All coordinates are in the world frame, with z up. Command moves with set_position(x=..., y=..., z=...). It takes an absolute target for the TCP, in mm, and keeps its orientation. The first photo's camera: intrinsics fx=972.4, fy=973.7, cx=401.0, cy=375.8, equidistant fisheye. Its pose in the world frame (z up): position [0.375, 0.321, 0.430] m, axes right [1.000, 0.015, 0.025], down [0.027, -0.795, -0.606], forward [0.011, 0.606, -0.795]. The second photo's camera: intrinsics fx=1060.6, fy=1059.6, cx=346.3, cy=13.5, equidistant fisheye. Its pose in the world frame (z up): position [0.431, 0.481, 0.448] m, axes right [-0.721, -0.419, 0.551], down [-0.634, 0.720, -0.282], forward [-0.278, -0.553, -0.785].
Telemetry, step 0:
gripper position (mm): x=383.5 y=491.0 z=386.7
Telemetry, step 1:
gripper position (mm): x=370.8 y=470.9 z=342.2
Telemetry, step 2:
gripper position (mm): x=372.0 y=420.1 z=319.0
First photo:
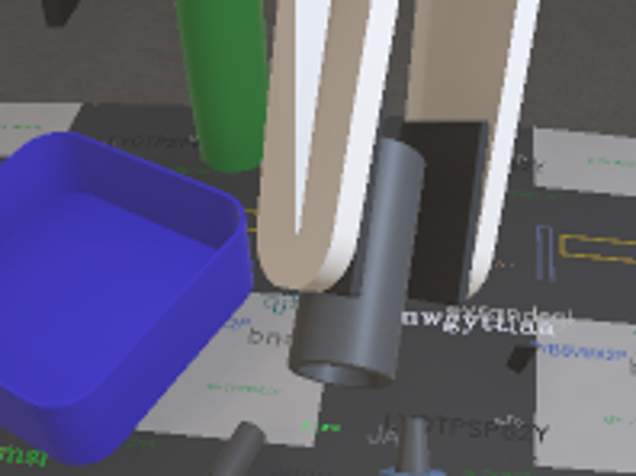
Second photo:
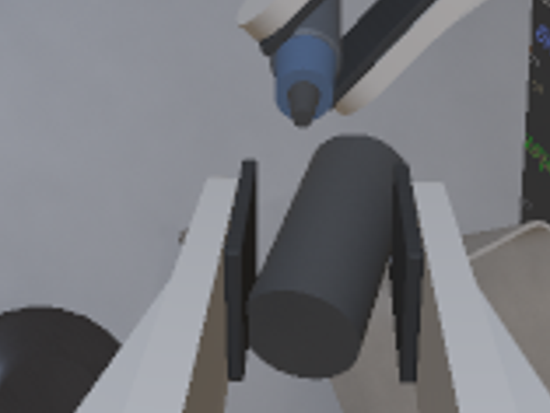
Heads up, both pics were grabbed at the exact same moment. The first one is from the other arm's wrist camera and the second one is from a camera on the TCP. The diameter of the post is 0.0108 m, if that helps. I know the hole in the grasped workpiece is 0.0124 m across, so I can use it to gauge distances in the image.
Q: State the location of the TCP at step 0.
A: x=383.5 y=491.0 z=386.7
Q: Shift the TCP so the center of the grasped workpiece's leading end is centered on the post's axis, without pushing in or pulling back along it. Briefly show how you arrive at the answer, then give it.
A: Now at x=372.0 y=420.1 z=319.0
Move by x=11.2 y=0.9 z=-1.1
x: 372.0 + 11.2 = 383.2
y: 420.1 + 0.9 = 421.0
z: 319.0 - 1.1 = 317.9
=> set_position(x=383.2, y=421.0, z=317.9)
